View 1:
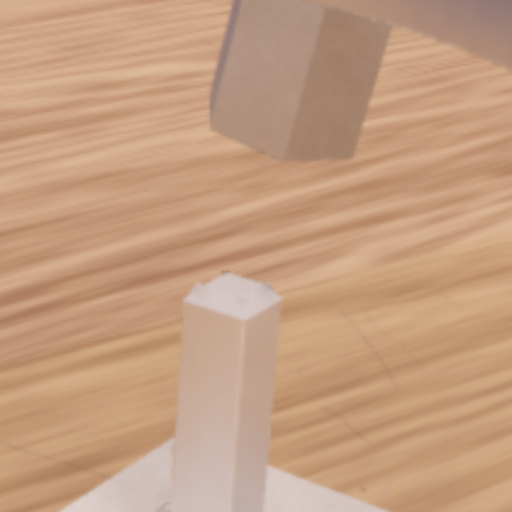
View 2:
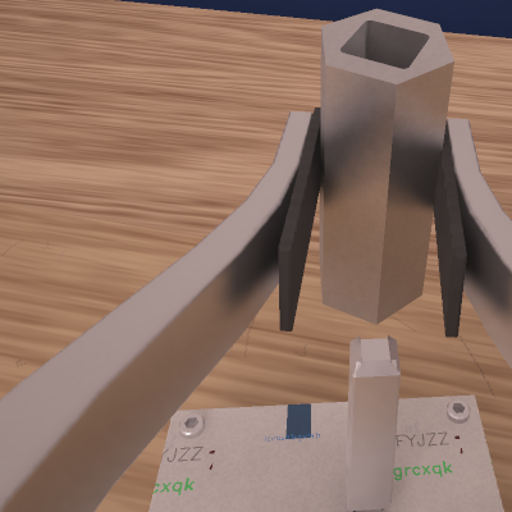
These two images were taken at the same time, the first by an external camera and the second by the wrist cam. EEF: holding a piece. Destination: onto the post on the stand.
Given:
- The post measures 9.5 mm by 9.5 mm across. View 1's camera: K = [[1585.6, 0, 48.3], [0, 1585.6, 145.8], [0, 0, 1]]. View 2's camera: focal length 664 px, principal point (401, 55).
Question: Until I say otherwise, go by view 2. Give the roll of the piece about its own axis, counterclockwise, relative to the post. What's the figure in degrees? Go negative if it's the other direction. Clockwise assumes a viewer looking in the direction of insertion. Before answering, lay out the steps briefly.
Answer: Across its leading end, its midline runs from (322, 259) to (418, 295)
Matched to the post, that would run from (316, 278) to (421, 275)
So it's rolled about 26° clockwise
Final answer: -26

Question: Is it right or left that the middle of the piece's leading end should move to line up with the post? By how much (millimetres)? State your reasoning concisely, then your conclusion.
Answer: Leading end at (369, 276), post at (375, 349)
Gap along the axis ≈ 22.7 mm
Pushed straight on, it lands at (364, 374)
Its miss has a component of 9.2 px left
Scale that way ≈ 5.17 px/mm
Offset = 9.2 / 5.17 = 1.8 mm
Final answer: 1.8 mm right

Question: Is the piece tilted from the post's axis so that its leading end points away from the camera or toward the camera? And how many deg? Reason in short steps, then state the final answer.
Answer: If it were straight, the piece would be seen about 50° from end-on
It's seen about 39° from end-on
Its tail end leans 50 - 39 = 11° toward the camera, so its leading end points away from the camera
Final answer: 11° away

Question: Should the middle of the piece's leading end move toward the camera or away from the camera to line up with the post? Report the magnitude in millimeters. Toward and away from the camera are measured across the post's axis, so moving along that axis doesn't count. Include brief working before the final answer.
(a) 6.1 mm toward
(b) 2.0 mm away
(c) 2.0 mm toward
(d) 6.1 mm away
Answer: View 2: leading end at (369, 276), post at (375, 349)
View 1: leading end at (278, 128), post at (233, 284)
Let g be the gap along the axis, d the offset away from view 2's camera, and s the offset to the right in view 2
s ≈ -1.8 mm
In view 2 it looks 11.7 mm out along the axis: 0.71 g + 0.71 d + 0.01 s = 11.7
In view 1 it looks 3.9 mm across the axis (right is positive): -0.81 d + 0.59 s = 3.9
Solving: g = 22.6 mm, d = -6.1 mm
Final answer: d
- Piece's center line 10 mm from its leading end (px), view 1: (299, 52)
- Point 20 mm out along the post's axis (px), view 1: (245, 135)
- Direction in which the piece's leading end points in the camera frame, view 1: [-0.19, 0.89, 0.42]
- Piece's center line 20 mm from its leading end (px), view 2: (375, 194)
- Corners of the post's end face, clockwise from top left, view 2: (354, 335), (392, 333), (396, 364), (356, 365)
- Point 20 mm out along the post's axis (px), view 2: (379, 266)
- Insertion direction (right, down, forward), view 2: [-0.06, 0.93, 0.36]
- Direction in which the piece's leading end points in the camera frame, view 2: [-0.07, 0.84, 0.54]
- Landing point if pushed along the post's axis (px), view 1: (264, 302)
